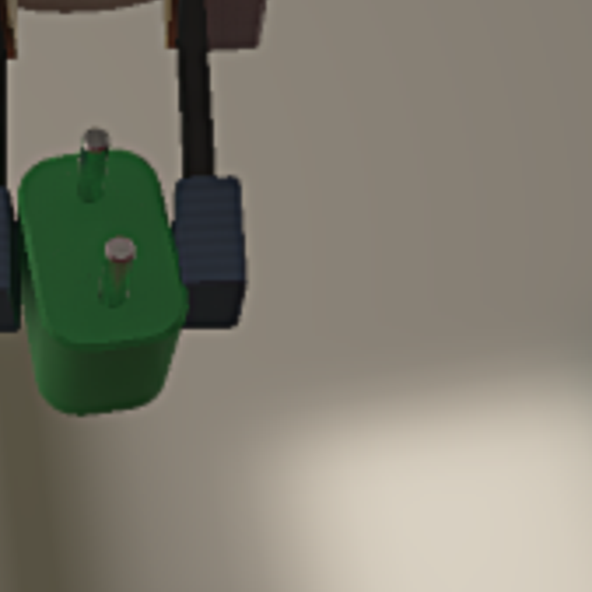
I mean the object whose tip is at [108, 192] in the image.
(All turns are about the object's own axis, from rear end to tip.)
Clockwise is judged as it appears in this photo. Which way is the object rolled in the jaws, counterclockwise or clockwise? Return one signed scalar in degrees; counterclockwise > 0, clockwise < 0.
9.5
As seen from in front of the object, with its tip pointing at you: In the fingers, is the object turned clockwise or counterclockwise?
counterclockwise
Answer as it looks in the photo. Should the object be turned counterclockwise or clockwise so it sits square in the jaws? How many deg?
clockwise, 9.5°
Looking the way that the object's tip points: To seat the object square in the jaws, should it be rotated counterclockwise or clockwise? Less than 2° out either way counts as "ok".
counterclockwise
